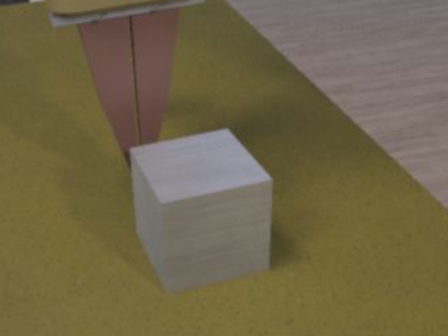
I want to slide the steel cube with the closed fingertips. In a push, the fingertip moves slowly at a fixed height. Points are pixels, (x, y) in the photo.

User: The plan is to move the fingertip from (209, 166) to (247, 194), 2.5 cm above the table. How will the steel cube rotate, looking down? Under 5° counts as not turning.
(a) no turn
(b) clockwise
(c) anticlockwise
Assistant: b
